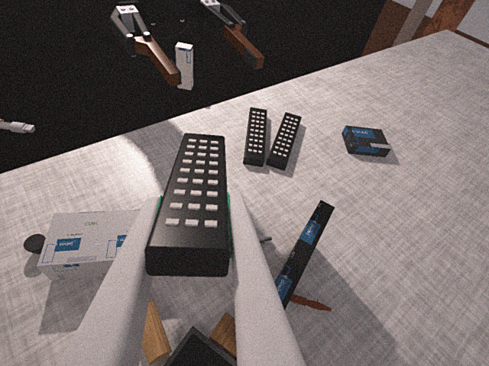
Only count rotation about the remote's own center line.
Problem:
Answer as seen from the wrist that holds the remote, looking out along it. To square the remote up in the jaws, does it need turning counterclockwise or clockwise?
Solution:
Counterclockwise
